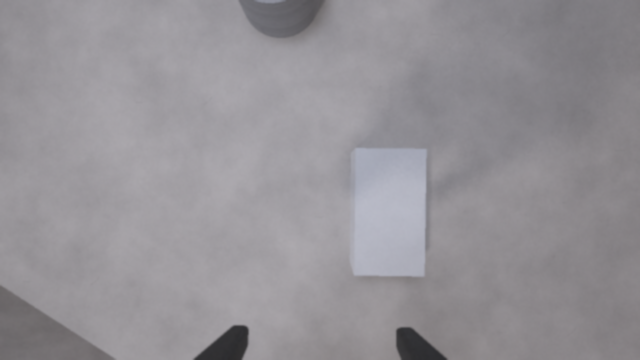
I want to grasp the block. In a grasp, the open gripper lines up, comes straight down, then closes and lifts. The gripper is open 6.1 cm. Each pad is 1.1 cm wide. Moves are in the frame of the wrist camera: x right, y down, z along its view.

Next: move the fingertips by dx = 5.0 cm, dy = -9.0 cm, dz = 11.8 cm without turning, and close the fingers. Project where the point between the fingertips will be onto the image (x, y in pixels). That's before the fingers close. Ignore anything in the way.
(382, 150)

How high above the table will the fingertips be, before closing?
2.2 cm

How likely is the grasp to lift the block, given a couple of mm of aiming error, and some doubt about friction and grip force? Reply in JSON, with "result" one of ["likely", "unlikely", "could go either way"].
{"result": "could go either way"}
